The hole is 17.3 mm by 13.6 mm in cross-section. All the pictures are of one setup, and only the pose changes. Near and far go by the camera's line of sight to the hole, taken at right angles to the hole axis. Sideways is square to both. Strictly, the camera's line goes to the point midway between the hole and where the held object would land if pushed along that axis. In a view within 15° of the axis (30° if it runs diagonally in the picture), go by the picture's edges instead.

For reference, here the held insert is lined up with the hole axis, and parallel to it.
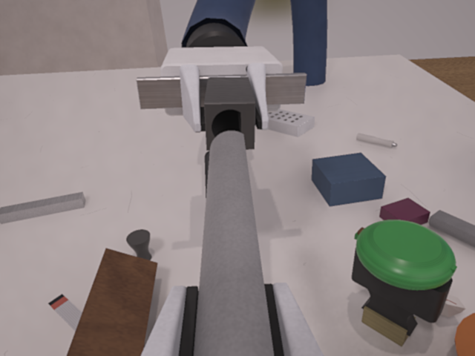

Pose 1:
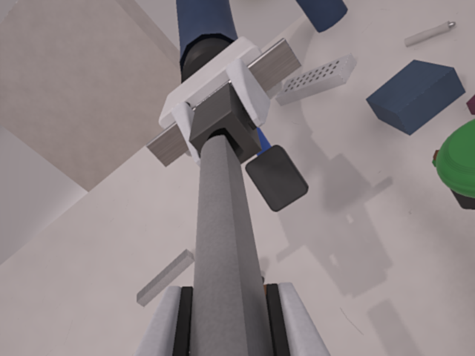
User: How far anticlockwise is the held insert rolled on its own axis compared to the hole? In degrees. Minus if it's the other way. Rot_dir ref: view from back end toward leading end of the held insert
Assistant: -9.1
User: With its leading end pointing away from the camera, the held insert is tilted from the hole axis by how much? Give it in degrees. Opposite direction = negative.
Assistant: 1.2
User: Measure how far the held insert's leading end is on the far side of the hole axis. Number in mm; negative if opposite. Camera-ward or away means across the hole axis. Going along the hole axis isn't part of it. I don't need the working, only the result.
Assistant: -2.2
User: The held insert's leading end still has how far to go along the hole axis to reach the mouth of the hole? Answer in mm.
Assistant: 13.5 mm

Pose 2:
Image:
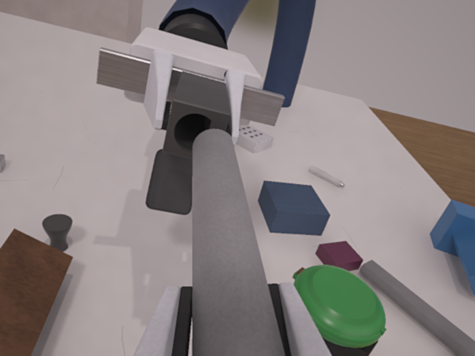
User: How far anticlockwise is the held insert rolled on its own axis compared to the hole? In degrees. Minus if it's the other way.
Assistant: -4.3
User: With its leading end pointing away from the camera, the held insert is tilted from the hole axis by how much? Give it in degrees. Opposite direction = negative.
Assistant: -0.3
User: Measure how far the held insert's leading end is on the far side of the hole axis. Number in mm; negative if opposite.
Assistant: 2.9
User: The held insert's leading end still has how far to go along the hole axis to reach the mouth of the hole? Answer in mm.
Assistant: 6.7 mm

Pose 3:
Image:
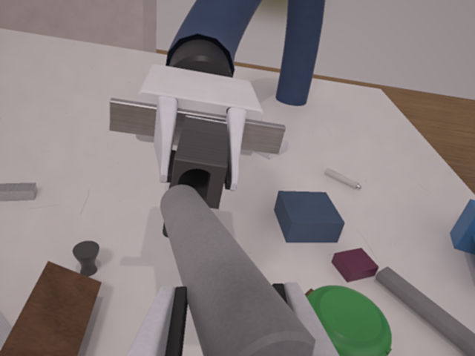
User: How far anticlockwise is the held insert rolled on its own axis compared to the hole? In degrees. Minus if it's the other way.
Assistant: -1.4
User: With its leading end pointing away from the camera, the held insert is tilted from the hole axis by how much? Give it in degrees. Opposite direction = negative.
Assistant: 21.9
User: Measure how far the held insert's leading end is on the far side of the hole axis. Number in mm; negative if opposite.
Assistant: 1.8
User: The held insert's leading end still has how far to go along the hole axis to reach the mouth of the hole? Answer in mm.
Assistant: 13.7 mm

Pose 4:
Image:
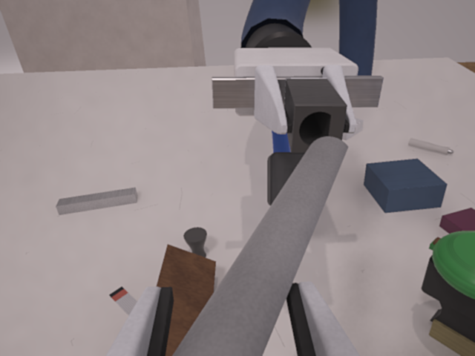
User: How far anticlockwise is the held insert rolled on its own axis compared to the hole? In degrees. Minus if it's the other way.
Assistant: -14.8
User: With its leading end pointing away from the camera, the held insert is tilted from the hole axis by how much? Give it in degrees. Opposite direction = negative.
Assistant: 10.2
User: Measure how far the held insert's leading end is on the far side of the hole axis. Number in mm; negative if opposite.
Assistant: 0.0
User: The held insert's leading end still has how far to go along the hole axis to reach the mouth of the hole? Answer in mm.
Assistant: 28.4 mm

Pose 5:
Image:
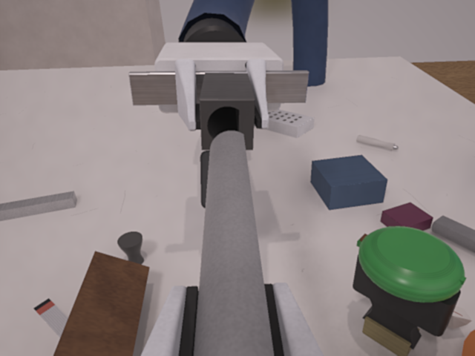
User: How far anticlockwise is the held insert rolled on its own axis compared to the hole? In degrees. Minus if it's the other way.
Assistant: 1.0
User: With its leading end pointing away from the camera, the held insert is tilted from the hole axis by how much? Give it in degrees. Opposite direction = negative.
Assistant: 0.0
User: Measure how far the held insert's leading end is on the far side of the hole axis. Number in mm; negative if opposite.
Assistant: 4.7
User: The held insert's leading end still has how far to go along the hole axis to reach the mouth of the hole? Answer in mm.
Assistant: 14.9 mm

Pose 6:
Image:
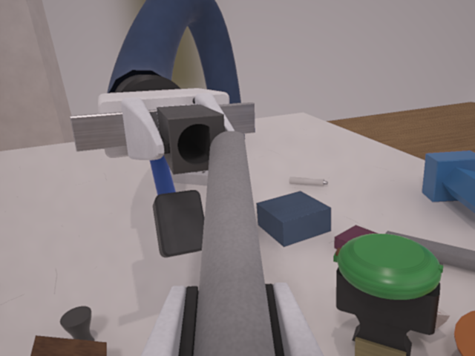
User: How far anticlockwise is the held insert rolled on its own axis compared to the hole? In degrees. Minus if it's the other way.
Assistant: -1.8
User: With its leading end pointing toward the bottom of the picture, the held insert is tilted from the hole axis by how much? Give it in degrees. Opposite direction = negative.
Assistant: -12.0
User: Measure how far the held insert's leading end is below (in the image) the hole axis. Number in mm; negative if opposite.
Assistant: 1.2
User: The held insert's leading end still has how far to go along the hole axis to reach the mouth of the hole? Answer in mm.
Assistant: 8.4 mm

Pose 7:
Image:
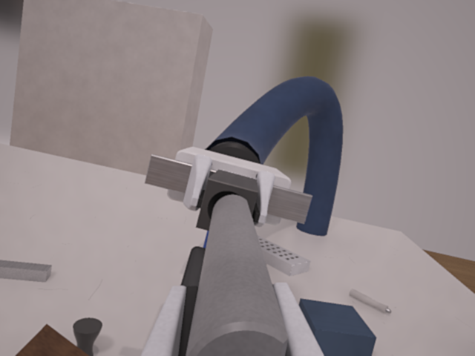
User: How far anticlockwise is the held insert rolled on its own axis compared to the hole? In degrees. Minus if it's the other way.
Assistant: 4.5
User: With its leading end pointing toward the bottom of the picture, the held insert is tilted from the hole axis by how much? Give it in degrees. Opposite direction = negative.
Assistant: -0.9
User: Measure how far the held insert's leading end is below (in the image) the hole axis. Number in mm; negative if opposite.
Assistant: 0.3
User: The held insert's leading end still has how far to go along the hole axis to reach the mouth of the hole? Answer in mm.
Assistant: Hard to tell when looking along the axis: probably 0 to 12 mm. A side view would settle it.
